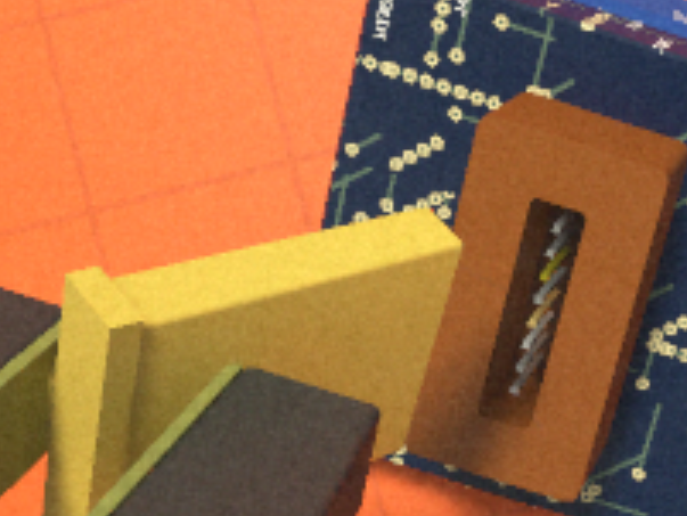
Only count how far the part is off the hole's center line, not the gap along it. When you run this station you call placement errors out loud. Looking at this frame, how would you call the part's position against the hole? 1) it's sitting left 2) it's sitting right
1

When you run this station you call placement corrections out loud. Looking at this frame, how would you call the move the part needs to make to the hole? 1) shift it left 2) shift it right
2

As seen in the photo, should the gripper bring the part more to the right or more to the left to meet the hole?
It should bring it more to the right.

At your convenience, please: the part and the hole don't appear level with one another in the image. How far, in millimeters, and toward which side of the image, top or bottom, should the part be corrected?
Toward the bottom, 5.5 mm

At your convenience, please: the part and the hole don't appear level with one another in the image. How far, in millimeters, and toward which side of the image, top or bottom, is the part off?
Toward the top, 5.5 mm

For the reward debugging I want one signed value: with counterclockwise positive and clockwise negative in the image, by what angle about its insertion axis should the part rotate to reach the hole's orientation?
10°

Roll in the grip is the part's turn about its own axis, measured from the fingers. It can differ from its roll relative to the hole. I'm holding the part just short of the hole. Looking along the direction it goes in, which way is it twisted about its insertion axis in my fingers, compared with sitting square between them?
Clockwise

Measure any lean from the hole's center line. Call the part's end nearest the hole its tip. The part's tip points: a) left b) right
b

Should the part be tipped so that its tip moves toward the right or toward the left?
Its tip should move toward the left.

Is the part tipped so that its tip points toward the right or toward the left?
Its tip points toward the right.
